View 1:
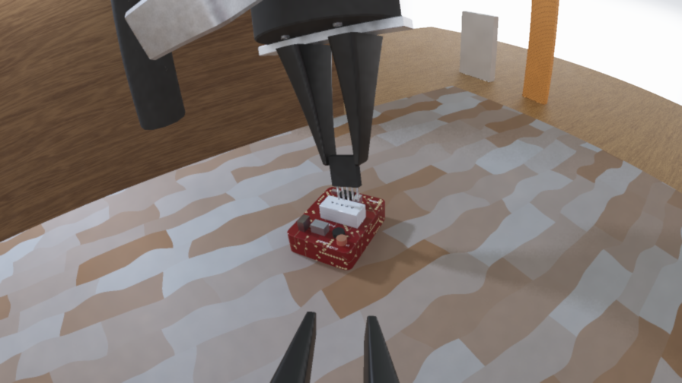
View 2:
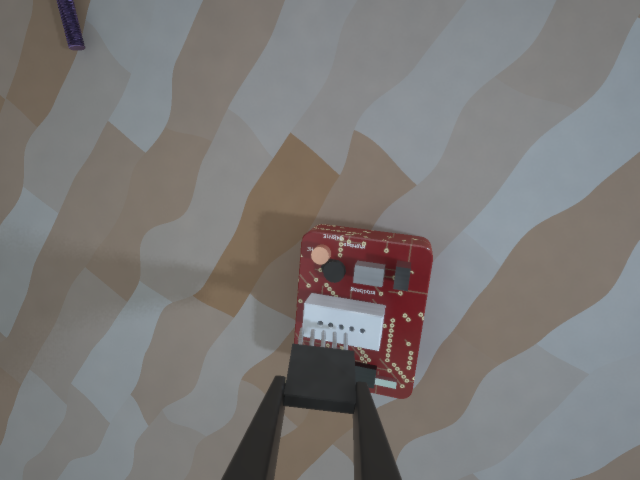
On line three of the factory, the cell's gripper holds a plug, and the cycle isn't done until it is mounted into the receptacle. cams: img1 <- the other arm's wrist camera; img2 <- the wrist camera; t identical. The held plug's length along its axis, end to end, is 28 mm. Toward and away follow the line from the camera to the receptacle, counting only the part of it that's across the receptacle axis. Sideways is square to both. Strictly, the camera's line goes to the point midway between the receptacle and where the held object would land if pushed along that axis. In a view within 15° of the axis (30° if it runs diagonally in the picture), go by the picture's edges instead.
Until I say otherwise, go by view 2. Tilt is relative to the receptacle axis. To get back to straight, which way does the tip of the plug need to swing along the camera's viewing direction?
Away from the camera
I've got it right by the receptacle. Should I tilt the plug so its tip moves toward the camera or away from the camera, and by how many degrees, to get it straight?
Tip away from the camera, 10°
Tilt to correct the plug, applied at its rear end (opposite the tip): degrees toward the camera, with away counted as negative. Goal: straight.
10°
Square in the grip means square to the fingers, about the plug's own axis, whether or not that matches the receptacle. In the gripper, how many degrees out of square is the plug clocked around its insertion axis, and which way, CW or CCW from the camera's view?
3° CW
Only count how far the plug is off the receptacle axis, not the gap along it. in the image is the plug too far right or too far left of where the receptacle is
too far left
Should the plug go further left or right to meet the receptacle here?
right
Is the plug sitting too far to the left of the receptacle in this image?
Yes
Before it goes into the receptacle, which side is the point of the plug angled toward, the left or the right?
It's angled toward the left.
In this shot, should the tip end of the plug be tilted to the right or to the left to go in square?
It should be tilted to the right.
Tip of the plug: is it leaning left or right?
Left.
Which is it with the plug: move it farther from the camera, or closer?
Move it closer to the camera, 1.8 mm.
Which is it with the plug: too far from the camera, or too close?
Too far from the camera, 1.8 mm.
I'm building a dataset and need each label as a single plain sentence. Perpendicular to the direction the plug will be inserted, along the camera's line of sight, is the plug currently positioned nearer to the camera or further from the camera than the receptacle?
It is positioned further from the camera.
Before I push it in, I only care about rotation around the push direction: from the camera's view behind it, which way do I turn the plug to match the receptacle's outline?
Counterclockwise
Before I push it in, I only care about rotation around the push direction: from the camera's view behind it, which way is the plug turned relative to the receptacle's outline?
Clockwise
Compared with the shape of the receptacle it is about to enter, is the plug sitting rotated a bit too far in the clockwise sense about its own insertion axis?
Yes
